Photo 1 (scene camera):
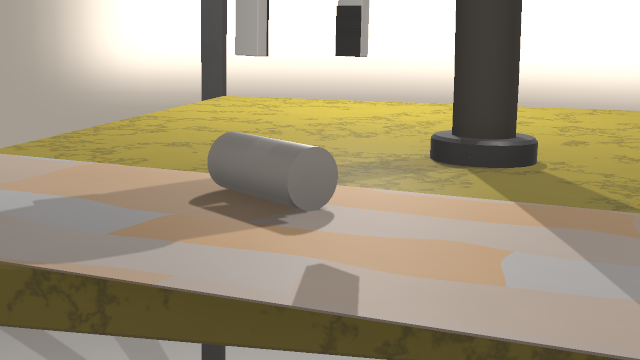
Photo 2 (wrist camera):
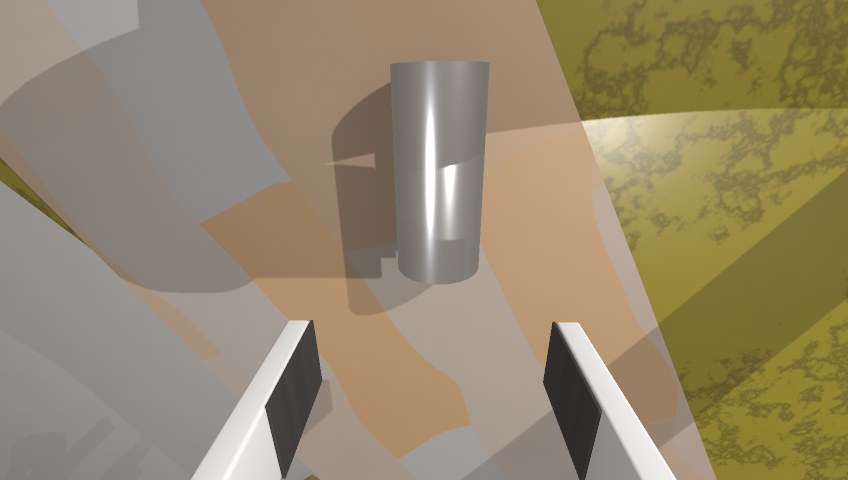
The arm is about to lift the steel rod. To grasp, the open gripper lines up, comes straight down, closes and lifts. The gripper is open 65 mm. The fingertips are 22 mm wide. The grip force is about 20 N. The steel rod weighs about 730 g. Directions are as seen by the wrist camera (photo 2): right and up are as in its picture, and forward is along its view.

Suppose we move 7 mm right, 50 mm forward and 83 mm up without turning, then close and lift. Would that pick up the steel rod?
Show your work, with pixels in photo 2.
Open fingertips: [368, 120] and [522, 119]
Their height above the table: 10 mm
Way in: clear.
The fingers overlap it by 27 mm from their tips.
Width at the pads: 37 mm
Once gripped, the pads press on it head-on.
Weight: about 730 g
Center of mass: [438, 175], 22 mm horizontally from the middle of where it's gripped
The pads can hold that.
Answer: Yes

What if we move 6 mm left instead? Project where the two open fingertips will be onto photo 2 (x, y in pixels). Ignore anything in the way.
[298, 351] and [527, 353]

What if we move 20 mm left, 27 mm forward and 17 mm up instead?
[284, 280] and [464, 280]
